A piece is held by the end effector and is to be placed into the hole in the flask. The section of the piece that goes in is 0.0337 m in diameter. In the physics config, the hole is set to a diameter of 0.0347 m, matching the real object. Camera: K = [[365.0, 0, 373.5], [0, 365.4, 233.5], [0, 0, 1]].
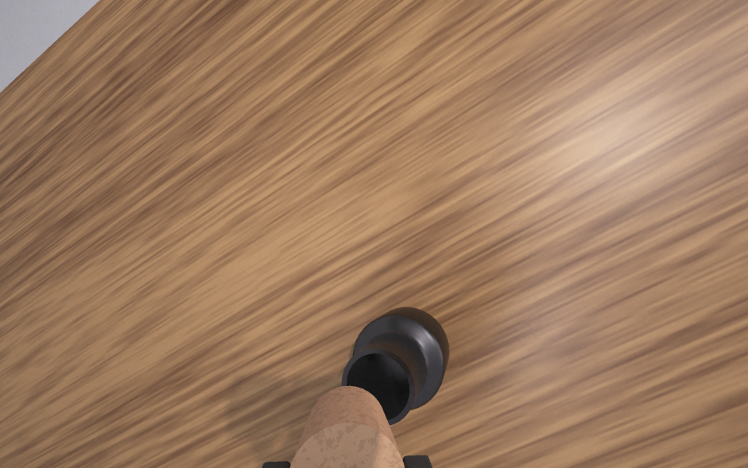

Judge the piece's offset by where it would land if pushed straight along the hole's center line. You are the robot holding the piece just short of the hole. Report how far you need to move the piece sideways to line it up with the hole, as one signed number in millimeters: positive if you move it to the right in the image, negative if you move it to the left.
-1 mm

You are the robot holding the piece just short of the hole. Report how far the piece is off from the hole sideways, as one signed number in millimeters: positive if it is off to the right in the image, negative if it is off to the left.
+1 mm

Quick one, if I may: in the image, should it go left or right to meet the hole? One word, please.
left

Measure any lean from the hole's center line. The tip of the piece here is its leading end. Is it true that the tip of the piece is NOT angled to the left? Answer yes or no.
no

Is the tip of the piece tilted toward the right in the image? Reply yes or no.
no

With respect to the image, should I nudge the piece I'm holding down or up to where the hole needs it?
down

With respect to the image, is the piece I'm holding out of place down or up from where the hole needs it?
up

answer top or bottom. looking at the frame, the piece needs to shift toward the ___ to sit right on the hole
bottom
